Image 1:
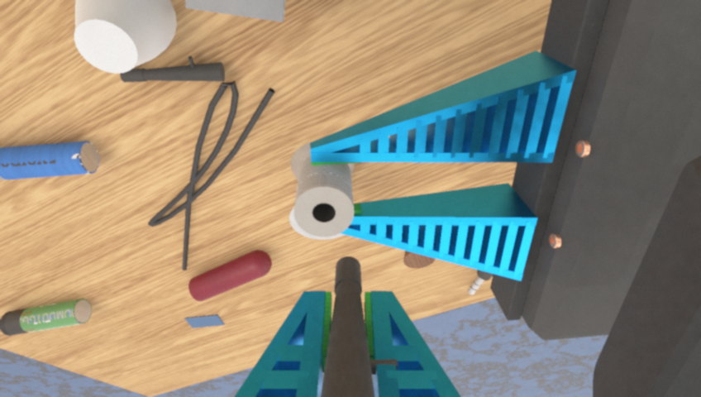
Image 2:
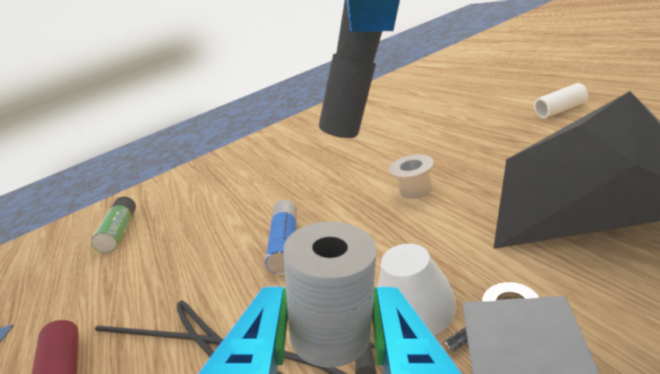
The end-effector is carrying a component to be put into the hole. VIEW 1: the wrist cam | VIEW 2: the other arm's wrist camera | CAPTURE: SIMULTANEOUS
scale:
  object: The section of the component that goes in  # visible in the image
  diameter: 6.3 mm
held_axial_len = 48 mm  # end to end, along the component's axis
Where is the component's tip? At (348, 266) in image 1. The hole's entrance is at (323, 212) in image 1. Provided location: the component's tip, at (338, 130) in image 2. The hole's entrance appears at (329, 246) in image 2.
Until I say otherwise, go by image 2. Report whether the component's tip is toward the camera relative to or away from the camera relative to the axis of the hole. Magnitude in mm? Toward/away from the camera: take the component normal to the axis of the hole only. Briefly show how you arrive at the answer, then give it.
Image 2: tip at (338, 130), hole at (329, 246)
Image 1: tip at (348, 266), hole at (323, 212)
Let g be the gap along the axis, d the offset away from image 2's camera, and s the offset to the right in image 2
s ≈ 1.3 mm
In image 2 it looks 17.5 mm out along the axis: 0.8 g + 0.59 d - 0.01 s = 17.5
In image 1 it looks 6.4 mm across the axis (right is positive): -1.0 d - 0.06 s = 6.4
Solving: g = 26.7 mm, d = -6.5 mm
Answer: Toward, 6.5 mm
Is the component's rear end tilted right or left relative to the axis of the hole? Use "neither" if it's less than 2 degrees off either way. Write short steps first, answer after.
Tip at (338, 130)
10 mm back along its center line: (353, 64)
If it were straight, that would be at (338, 63)
The difference has a component of 14.5 px right
At about 7.1 px/mm, that's 14.5 / 7.1 = 2.0 mm
Its rear end leans asin(2.0 / 10) = 12° that way, so its tip points left
Answer: Right
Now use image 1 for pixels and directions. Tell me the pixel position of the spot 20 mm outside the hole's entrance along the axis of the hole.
(322, 254)
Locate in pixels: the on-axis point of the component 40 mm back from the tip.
(347, 390)
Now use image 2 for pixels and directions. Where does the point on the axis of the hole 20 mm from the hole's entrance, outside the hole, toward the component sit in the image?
(329, 153)
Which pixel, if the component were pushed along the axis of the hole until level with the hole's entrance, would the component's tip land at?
(336, 268)
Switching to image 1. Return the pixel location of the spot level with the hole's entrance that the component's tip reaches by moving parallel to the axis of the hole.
(345, 208)
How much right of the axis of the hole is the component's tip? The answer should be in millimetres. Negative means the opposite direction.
6.5
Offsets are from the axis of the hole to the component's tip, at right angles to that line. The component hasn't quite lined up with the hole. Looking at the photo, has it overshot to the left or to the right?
It has overshot to the right.
